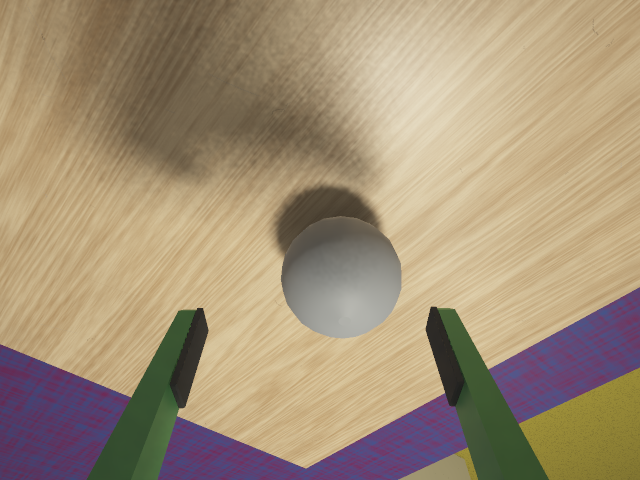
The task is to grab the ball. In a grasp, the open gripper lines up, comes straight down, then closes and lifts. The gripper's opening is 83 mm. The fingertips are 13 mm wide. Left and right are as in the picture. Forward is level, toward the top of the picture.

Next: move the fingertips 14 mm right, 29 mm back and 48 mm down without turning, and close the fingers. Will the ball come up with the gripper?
Yes.

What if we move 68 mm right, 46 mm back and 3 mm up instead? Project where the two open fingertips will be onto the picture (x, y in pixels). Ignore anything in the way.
(376, 395) and (564, 394)

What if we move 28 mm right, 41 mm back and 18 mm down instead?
(289, 351) and (463, 350)

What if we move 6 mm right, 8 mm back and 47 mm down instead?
(245, 258) and (414, 257)

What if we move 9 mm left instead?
(182, 319) and (403, 317)
